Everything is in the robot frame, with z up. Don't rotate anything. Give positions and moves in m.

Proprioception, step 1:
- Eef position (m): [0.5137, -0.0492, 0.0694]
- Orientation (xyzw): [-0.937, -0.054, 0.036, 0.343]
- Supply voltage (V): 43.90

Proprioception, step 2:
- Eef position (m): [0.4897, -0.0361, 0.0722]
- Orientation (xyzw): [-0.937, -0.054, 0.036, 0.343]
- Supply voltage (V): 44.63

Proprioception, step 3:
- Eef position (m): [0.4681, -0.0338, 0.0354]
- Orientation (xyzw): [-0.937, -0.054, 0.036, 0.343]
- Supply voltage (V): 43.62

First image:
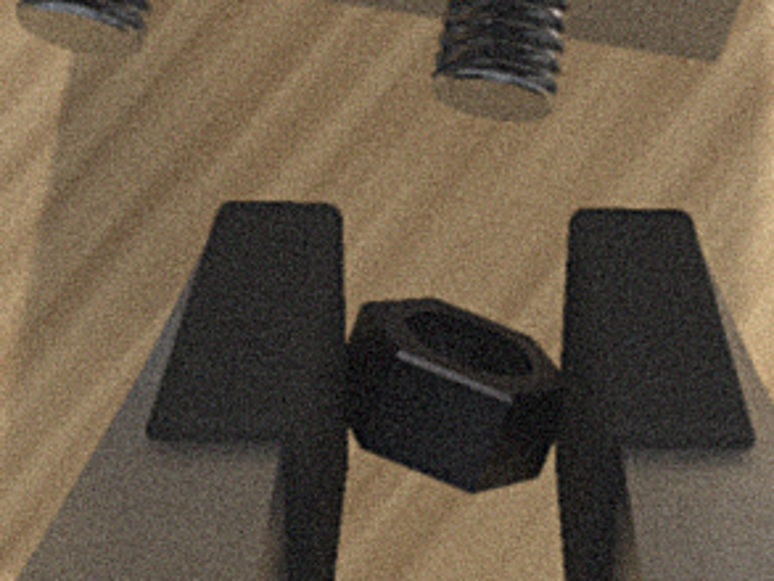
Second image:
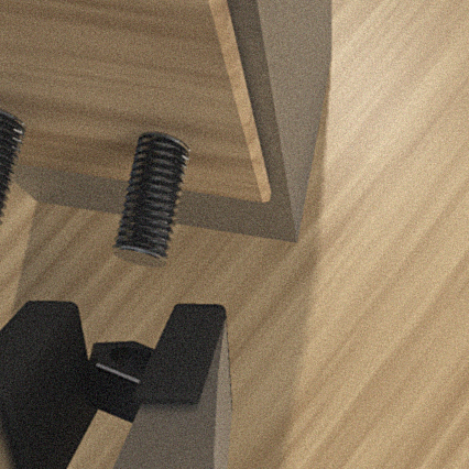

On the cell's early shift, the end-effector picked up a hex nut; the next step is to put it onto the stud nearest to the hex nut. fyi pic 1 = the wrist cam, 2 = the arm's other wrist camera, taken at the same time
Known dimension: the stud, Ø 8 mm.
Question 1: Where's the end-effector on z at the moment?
0.0354 m
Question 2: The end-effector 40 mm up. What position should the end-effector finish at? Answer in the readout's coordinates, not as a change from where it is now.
[0.4681, -0.0338, 0.0754]
